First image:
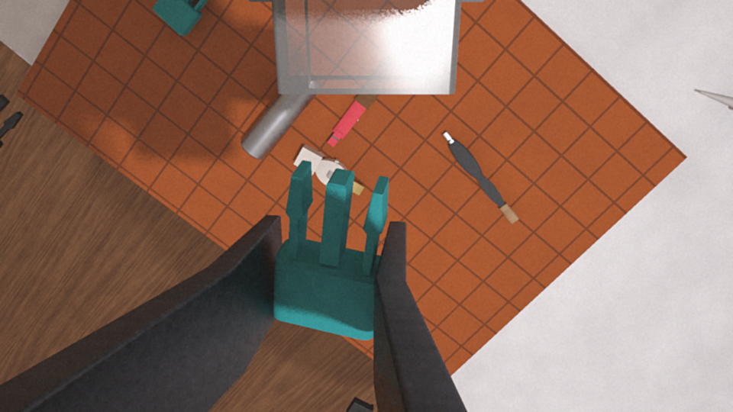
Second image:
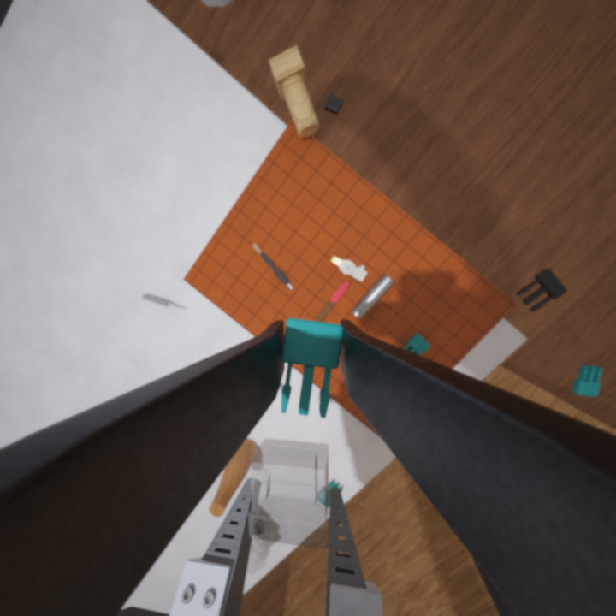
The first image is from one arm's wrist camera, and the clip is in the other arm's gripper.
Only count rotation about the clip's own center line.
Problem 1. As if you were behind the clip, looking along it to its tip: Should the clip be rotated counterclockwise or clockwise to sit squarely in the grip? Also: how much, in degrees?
clockwise, 4°
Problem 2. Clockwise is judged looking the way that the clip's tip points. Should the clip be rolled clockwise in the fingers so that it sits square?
yes
